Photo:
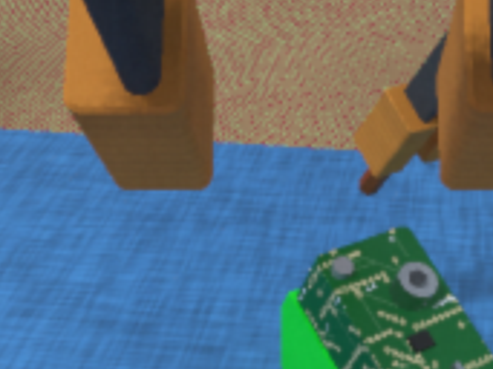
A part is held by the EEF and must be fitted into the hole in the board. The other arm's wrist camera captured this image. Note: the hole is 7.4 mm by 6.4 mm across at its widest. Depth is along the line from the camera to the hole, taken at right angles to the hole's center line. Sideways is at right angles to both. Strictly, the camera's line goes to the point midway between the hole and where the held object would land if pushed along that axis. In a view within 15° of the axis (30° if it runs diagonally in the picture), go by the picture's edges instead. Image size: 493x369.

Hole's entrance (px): (418,279)
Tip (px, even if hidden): (366,187)
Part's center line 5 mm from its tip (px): (373,179)
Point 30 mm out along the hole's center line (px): (456,225)
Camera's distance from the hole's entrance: 32.0 cm
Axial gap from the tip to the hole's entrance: 3.4 mm
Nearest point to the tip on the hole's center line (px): (422,273)
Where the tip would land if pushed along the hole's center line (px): (363,194)
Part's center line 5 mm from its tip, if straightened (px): (371,178)
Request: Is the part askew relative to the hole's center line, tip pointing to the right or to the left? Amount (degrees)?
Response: Unclear from this view: probably between 18 deg left and 14 deg right. A closer look or another angle would help.
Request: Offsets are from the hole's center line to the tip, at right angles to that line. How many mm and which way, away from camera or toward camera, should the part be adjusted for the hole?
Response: 17.7 mm toward the camera.
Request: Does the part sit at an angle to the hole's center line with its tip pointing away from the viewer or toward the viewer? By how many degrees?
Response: Unclear from this view: somewhere between 29 deg toward and 11 deg away. I'd look again from closer, or from another side.
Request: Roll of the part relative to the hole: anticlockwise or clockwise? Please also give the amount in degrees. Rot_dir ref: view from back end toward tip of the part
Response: Hard to tell from this view: somewhere between 5 deg clockwise and 33 deg anticlockwise. I'd look again from closer, or from another side.
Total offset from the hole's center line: 33.9 mm
